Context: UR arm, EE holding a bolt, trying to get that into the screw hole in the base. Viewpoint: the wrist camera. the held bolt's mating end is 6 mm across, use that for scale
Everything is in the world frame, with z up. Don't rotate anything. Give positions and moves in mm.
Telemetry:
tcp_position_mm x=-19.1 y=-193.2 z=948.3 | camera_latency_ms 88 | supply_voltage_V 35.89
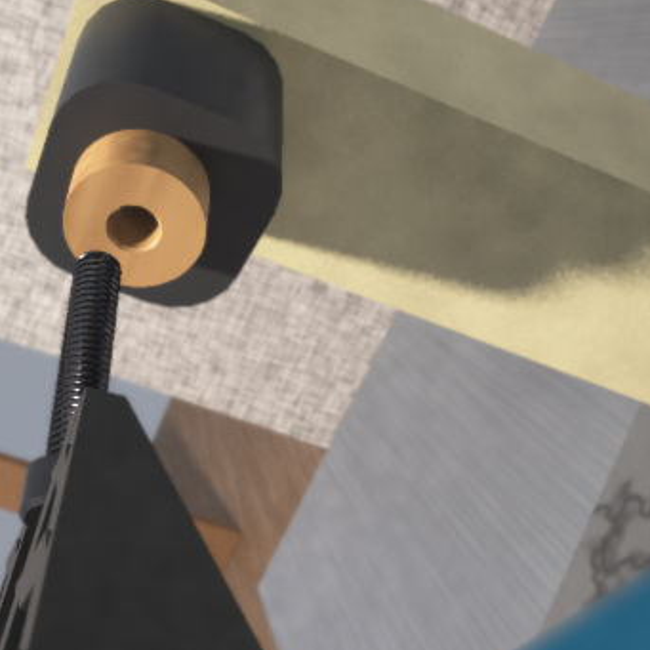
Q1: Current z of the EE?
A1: 948.3 mm
